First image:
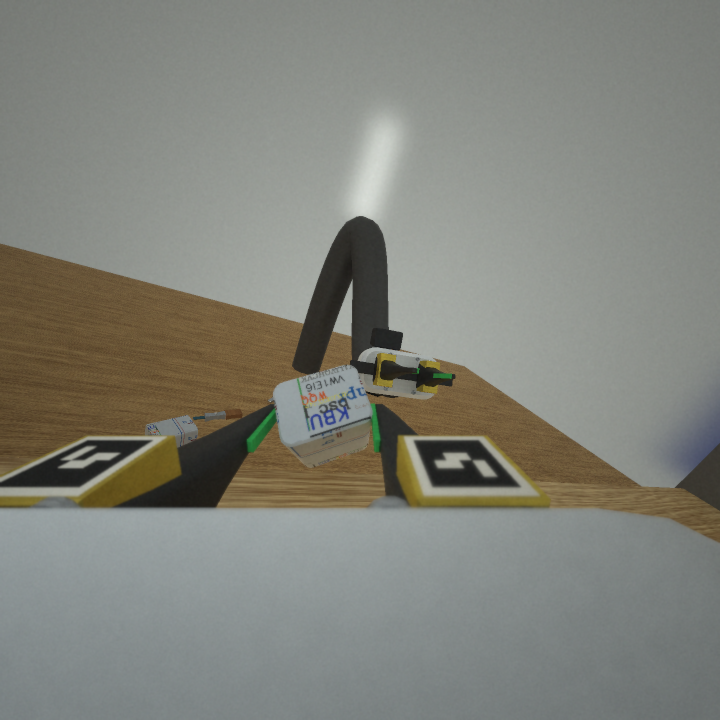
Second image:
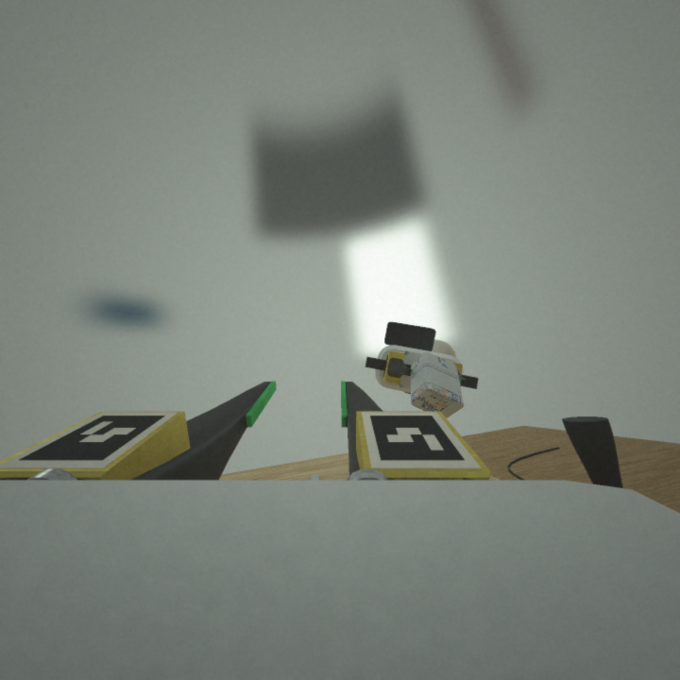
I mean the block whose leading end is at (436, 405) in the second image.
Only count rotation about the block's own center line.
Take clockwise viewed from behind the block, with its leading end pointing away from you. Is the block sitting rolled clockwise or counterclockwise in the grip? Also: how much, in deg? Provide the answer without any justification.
19° counterclockwise
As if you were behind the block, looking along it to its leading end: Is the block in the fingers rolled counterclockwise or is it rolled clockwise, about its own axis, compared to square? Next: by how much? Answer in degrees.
19° counterclockwise
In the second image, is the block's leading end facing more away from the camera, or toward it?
toward
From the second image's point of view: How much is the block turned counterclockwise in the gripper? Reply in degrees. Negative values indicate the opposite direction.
-19
